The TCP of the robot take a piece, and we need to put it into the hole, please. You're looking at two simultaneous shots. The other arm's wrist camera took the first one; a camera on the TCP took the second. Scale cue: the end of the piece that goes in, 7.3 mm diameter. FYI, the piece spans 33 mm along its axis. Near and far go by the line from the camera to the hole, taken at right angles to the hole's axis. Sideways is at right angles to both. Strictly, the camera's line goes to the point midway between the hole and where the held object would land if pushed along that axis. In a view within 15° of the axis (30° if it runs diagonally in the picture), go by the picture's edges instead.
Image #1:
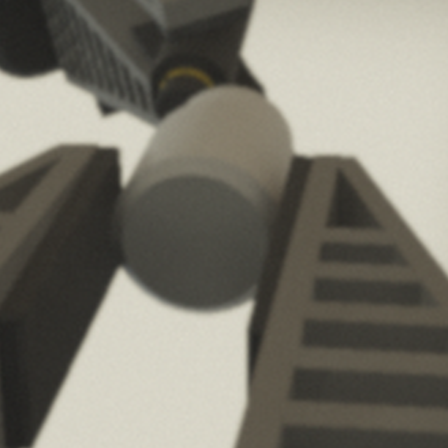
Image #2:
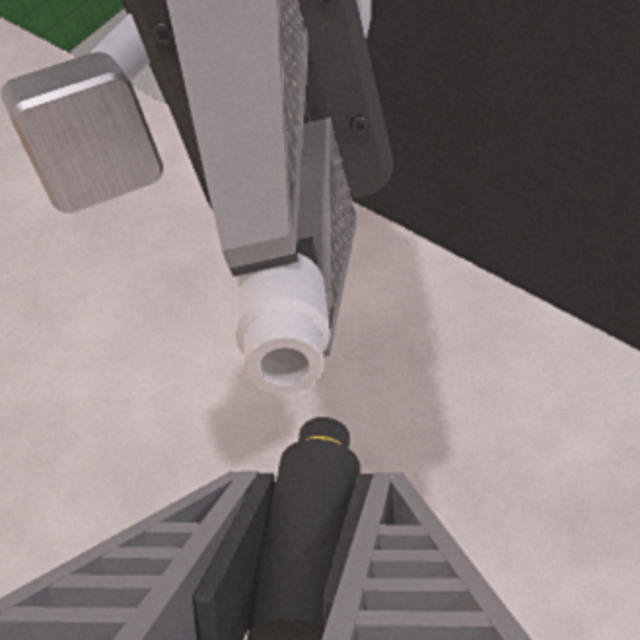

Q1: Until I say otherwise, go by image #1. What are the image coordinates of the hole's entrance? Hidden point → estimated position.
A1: [233, 143]
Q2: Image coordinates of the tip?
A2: [181, 111]
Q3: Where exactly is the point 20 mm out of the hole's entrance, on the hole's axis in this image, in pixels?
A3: [257, 81]
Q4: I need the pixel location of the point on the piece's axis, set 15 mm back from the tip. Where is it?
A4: [200, 56]
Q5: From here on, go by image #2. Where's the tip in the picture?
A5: [325, 433]
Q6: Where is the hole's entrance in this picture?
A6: [284, 366]
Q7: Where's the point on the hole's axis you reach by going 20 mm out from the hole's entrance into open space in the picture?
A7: [289, 451]
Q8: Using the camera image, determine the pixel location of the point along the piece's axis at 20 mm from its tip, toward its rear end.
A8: [308, 550]
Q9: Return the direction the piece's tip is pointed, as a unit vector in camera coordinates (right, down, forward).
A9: [0.01, -0.73, 0.68]
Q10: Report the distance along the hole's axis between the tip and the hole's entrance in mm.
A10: 29 mm
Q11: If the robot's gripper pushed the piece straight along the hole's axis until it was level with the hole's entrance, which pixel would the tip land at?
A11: [313, 305]
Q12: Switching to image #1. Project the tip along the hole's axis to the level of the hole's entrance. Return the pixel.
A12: [133, 205]
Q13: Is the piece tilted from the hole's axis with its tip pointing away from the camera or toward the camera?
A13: away
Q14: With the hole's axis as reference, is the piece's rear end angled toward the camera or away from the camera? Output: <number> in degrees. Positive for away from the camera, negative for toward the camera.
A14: -10
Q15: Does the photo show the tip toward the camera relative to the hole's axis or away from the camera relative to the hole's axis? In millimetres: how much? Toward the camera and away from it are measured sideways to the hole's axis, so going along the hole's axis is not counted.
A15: away, 12 mm
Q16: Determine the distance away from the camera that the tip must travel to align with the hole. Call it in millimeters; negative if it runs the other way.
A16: -12
